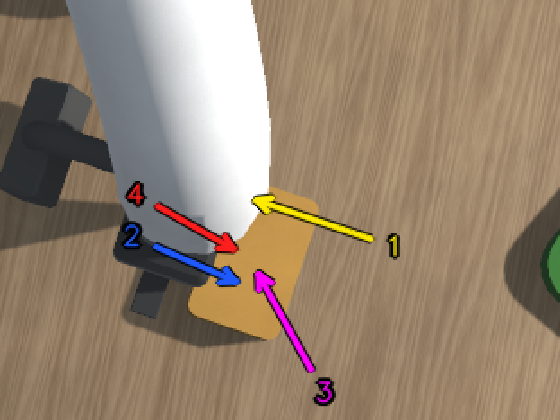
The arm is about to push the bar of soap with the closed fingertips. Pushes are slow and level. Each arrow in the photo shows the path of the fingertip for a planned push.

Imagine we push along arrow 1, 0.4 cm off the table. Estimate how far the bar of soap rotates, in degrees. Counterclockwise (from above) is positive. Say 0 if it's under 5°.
38
